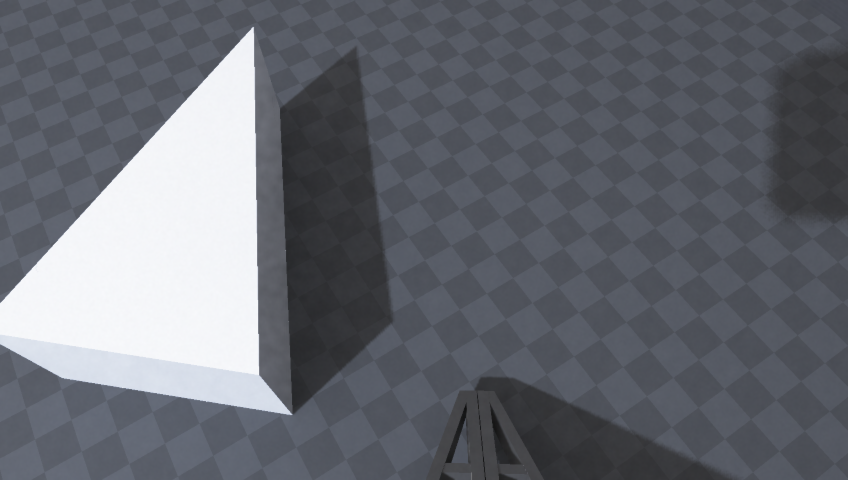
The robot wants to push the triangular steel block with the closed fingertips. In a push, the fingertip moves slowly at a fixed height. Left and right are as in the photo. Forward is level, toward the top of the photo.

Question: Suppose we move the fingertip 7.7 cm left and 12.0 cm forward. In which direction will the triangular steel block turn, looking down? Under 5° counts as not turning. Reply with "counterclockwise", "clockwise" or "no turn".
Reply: counterclockwise
